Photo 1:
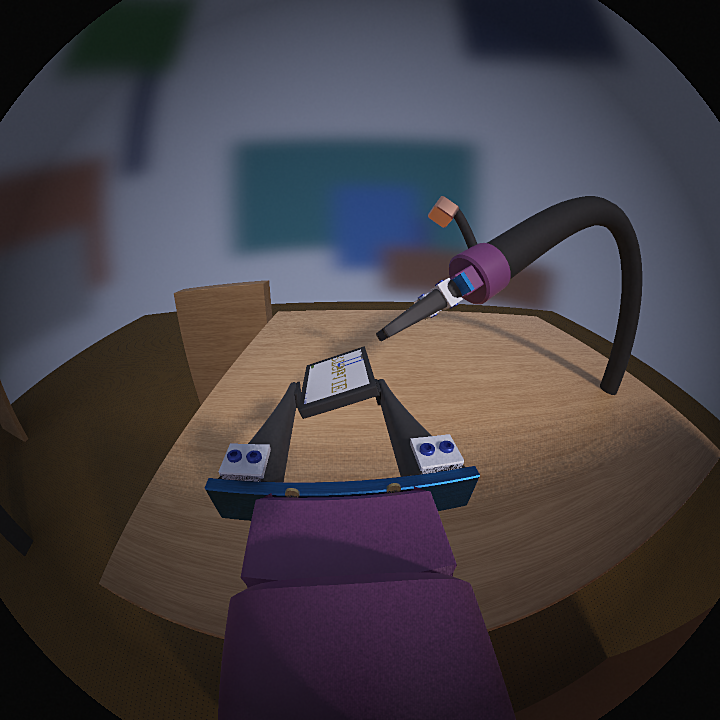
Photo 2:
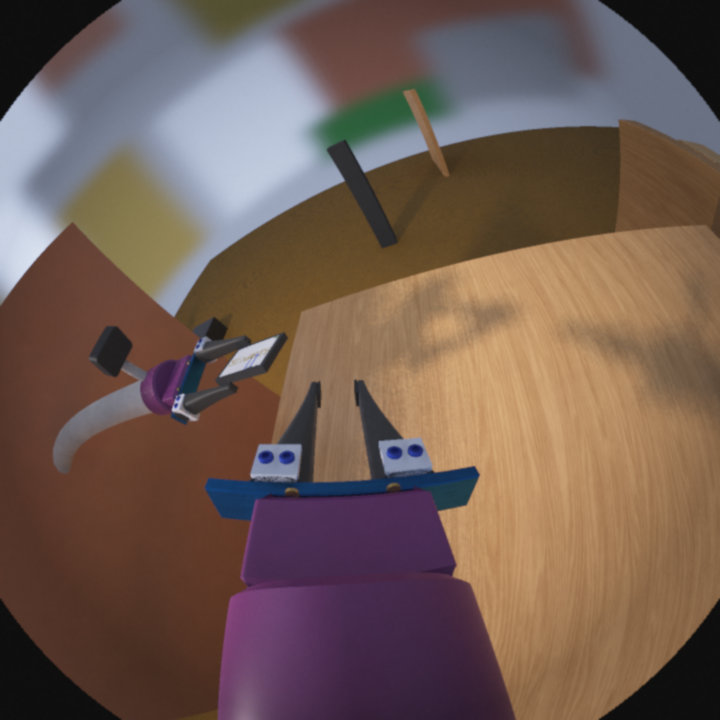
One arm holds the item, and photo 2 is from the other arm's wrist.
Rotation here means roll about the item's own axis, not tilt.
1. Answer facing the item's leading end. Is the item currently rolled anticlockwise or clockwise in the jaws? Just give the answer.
Clockwise
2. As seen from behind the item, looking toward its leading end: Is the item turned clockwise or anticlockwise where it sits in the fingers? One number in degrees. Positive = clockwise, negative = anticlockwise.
-18
